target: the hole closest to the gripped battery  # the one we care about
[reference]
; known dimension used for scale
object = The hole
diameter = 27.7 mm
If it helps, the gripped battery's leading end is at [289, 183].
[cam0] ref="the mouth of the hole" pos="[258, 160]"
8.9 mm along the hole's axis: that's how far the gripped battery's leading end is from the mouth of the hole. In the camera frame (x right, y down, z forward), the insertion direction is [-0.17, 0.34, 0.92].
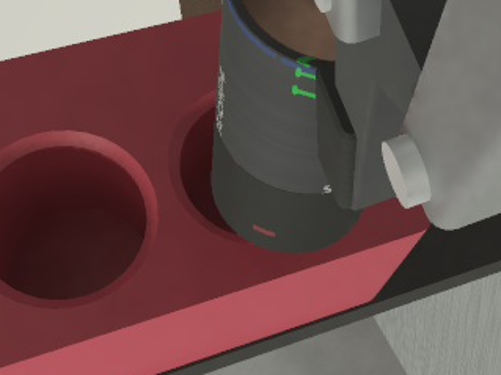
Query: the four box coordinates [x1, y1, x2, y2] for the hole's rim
[179, 91, 335, 233]
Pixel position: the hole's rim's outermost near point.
[240, 231]
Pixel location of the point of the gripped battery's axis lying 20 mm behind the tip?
[304, 118]
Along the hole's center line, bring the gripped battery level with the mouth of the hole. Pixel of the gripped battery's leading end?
[284, 202]
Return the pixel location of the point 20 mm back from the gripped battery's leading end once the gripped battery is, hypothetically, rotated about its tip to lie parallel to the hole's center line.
[305, 131]
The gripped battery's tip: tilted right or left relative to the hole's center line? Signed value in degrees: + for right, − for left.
1
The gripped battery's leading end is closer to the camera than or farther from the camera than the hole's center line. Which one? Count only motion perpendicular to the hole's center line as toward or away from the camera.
Closer
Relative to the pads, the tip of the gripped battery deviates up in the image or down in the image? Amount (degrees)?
6 deg down
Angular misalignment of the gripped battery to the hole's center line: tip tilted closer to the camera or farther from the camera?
Closer
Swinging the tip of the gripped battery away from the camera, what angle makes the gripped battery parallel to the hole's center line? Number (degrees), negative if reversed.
6
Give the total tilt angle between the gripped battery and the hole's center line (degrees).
6
